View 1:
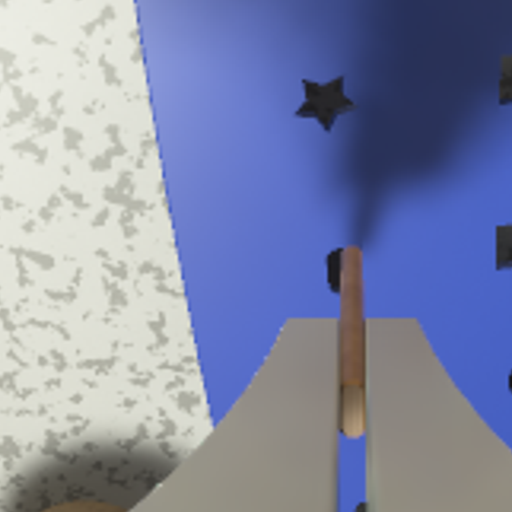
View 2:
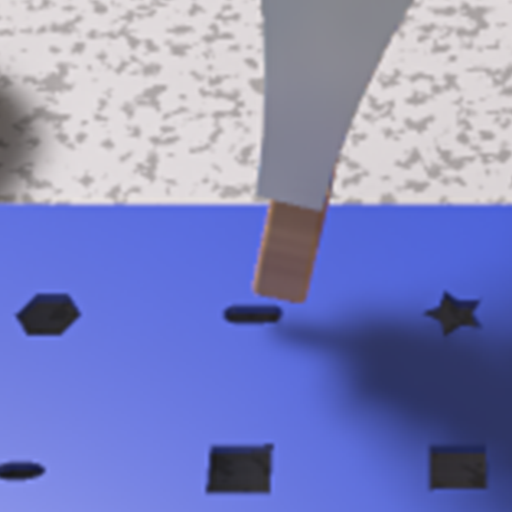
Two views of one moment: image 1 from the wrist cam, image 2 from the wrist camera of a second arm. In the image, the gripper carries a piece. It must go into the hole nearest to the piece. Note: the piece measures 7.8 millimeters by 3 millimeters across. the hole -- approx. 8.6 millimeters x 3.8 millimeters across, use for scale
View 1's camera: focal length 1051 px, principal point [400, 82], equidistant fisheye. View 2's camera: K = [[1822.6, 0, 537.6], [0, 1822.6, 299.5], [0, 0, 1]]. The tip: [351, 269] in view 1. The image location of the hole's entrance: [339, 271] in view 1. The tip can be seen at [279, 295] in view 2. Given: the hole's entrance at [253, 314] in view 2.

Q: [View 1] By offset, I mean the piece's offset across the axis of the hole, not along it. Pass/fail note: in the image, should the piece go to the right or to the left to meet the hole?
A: To the left
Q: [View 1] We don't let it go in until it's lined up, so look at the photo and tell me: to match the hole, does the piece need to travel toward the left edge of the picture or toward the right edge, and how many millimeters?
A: Toward the left edge, 1.8 mm
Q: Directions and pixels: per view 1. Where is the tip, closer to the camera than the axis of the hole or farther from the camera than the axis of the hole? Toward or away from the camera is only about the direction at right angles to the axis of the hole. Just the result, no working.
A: Closer
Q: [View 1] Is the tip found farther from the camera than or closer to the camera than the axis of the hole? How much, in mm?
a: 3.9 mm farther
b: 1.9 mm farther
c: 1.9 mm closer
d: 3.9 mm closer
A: d
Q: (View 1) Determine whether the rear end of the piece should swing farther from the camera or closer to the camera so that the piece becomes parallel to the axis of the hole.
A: Farther
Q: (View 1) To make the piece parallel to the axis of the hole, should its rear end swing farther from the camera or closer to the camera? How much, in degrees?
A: 13 degrees farther
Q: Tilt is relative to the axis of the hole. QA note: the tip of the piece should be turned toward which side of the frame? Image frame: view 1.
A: Left
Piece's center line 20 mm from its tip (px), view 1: [352, 334]
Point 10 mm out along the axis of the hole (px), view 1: [349, 312]
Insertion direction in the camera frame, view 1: [-0.19, -0.44, 0.88]
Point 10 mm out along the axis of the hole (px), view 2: [248, 264]
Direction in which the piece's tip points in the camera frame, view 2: [-0.25, 0.77, 0.59]
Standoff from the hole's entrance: 5.2 mm
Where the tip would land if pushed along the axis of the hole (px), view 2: [281, 320]
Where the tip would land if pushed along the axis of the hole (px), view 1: [346, 248]
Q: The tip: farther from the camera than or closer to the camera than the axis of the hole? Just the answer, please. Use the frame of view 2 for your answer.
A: Closer
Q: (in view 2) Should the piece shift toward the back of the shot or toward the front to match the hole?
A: Toward the back
